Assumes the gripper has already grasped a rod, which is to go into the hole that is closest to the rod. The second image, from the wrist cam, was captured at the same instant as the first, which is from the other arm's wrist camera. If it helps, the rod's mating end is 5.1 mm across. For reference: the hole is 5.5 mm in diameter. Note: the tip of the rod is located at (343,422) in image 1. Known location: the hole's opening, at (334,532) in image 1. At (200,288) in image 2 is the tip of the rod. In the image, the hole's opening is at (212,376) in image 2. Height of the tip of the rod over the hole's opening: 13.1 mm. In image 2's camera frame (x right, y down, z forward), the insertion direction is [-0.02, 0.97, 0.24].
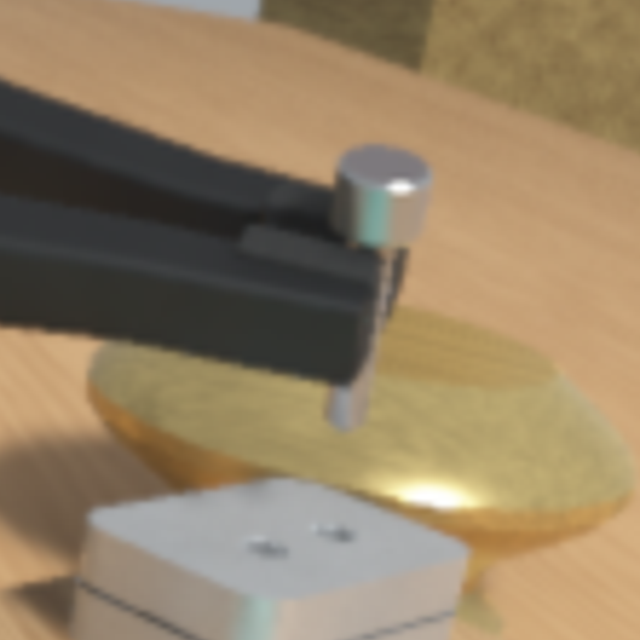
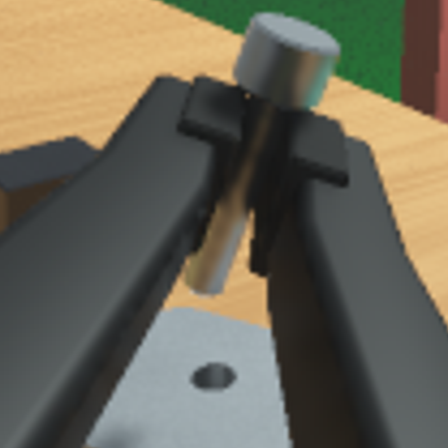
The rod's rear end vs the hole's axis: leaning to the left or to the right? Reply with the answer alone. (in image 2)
Right

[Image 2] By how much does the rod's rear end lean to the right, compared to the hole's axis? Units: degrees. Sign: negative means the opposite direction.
19

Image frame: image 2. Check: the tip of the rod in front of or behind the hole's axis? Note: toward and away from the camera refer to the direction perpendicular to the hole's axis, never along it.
In front

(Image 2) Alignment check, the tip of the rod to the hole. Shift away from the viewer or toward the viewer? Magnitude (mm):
1.8 mm away
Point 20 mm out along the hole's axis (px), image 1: (369,372)
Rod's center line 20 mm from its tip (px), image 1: (368,274)
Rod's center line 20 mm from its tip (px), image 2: (257,138)
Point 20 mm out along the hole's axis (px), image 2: (212,227)
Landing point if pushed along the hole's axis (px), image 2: (201,385)
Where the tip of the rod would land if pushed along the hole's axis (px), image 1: (321,526)

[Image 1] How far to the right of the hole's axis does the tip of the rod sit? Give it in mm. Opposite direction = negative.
-1.7

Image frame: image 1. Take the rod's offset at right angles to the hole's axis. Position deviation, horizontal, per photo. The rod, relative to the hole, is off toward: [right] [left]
Left

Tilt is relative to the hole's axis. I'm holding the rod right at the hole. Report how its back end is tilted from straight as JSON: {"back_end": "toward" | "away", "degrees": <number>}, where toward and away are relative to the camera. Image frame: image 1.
{"back_end": "toward", "degrees": 19}

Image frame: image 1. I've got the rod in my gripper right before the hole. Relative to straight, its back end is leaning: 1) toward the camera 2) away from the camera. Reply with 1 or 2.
1

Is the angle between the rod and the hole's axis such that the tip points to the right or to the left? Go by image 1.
Right

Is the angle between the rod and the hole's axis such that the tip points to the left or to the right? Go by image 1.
Right
